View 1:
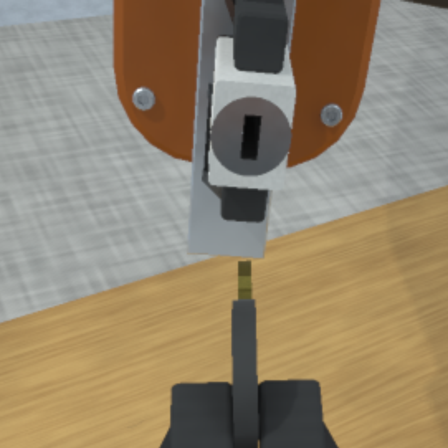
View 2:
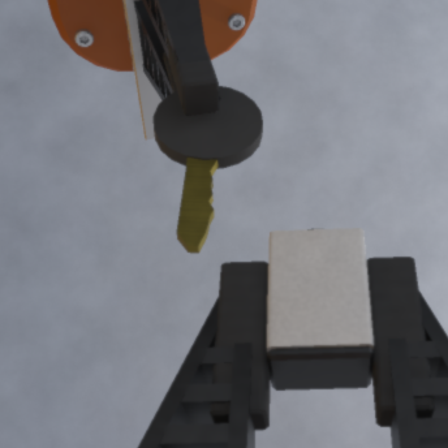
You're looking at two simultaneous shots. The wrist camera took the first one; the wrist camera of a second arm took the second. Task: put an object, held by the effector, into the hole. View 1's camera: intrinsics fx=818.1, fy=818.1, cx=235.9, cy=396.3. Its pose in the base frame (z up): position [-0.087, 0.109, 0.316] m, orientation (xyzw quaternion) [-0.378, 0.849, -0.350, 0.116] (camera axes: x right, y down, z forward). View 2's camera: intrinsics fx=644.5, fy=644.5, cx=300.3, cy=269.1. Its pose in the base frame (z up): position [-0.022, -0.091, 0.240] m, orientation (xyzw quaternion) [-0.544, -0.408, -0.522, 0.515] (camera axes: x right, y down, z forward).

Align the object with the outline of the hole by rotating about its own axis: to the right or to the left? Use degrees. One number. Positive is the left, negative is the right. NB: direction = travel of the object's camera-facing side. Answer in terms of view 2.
7
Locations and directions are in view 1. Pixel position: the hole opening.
[250, 137]
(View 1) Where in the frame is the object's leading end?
[244, 265]
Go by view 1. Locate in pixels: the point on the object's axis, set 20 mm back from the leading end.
[245, 330]
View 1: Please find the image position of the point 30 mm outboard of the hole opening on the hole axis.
[256, 227]
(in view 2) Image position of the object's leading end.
[193, 249]
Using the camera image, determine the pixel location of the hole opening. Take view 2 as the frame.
[317, 250]
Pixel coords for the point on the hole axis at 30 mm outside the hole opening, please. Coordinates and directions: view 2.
[313, 135]
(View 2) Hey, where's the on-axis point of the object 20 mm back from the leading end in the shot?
[203, 170]
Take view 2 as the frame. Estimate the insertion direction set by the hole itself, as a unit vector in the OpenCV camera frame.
[0.01, 0.82, -0.58]
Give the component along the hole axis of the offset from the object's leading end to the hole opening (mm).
0.2 mm
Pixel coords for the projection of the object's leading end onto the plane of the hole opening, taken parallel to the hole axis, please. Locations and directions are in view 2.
[193, 250]
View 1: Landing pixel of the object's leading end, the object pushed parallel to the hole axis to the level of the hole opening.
[244, 265]
